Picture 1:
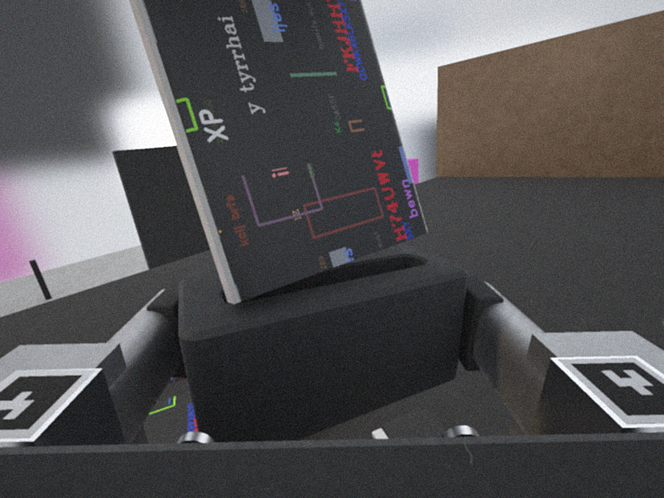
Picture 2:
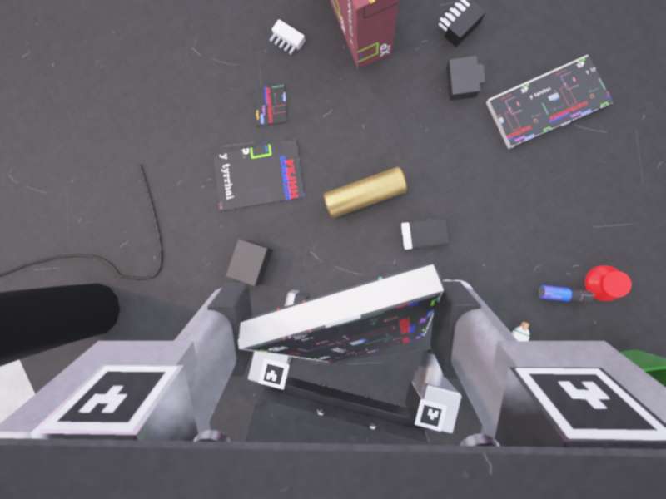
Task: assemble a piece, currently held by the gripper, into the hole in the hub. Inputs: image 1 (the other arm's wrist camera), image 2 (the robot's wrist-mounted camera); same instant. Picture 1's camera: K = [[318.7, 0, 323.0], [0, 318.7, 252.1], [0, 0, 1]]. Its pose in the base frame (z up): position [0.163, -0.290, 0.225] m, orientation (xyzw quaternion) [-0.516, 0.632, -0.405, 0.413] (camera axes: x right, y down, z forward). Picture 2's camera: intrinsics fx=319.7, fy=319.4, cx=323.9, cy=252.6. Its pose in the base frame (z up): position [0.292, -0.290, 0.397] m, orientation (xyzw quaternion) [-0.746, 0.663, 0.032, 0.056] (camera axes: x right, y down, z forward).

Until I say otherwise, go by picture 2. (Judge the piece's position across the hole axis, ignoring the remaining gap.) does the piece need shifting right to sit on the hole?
no
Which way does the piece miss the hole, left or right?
right
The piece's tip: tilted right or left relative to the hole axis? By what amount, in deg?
right, 11.1°
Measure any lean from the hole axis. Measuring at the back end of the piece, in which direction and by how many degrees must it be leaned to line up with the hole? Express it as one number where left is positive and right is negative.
-11.1°
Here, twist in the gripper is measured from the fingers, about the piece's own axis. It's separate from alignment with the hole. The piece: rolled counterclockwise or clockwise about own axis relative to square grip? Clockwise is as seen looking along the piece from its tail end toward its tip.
counterclockwise
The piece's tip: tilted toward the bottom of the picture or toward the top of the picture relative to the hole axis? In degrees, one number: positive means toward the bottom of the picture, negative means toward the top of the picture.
+17.4
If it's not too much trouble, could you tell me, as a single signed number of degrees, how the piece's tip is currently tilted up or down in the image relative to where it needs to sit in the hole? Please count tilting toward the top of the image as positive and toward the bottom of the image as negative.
-17.4°
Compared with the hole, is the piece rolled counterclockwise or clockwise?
counterclockwise
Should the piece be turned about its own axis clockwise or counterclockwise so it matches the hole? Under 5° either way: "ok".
clockwise
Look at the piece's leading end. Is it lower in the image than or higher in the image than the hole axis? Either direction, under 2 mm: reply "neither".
lower
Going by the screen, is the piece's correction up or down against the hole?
The correction is up on the screen.
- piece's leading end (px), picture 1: [341, 262]
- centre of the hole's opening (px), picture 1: [333, 274]
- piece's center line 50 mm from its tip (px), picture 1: [287, 85]
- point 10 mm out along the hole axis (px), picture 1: [332, 242]
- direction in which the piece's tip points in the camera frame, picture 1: [0.29, 0.95, 0.06]
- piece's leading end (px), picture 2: [374, 342]
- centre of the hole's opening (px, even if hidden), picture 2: [371, 332]
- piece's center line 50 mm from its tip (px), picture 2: [364, 333]
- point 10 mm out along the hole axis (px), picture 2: [373, 335]
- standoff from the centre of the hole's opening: 5.6 mm
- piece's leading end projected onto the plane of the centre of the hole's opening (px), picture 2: [373, 340]
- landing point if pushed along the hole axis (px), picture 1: [341, 281]
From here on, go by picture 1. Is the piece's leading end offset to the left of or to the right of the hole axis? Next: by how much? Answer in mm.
right, 2.4 mm
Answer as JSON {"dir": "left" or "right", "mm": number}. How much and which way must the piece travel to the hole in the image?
{"dir": "left", "mm": 2.4}
